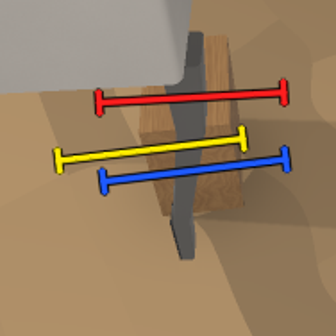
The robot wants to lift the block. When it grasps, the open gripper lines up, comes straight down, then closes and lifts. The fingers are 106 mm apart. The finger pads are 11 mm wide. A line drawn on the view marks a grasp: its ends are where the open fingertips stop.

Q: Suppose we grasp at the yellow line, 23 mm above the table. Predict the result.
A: It's held firmly, and lifts cleanly.
